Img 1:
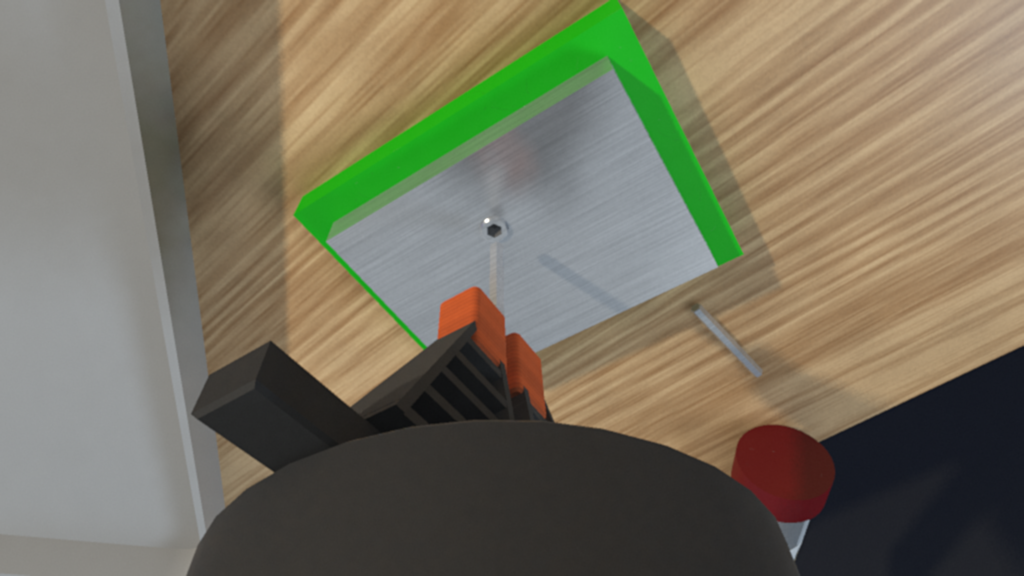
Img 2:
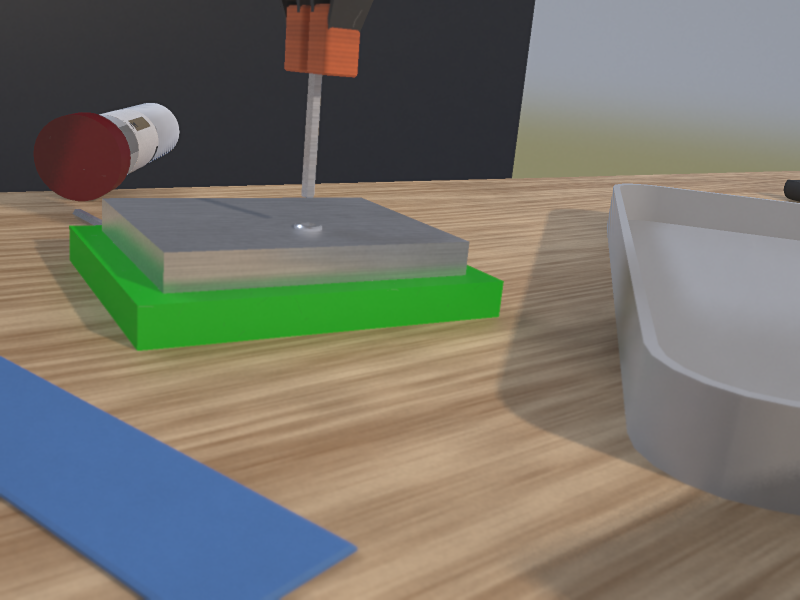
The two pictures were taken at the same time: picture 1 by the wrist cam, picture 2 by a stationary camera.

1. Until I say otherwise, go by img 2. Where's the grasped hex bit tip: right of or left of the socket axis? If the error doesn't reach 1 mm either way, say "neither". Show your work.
Tip at (307, 196), socket at (308, 224)
Gap along the axis ≈ 6.8 mm
Pushed straight in, it lands at (305, 223)
Its miss has a component of 2.7 px left
Scale that way ≈ 4.13 px/mm
Offset = 2.7 / 4.13 = 0.7 mm
Answer: neither
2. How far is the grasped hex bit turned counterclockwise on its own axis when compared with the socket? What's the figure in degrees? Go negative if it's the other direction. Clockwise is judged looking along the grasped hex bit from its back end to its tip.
0
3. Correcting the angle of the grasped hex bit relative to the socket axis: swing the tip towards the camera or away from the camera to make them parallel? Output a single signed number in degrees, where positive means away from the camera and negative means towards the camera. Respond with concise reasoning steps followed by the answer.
If it were straight, the grasped hex bit would be seen about 80° from end-on
It's seen about 80° from end-on
Its back end leans 80 - 80 = 0°
Answer: 0
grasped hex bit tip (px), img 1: (497, 247)
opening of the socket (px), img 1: (494, 230)
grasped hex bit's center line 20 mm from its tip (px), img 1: (496, 302)
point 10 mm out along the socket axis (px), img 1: (494, 254)
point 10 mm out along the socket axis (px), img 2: (311, 183)
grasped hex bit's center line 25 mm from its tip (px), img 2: (314, 90)
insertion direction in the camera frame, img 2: [-0.10, 0.96, 0.27]
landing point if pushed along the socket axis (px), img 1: (497, 231)
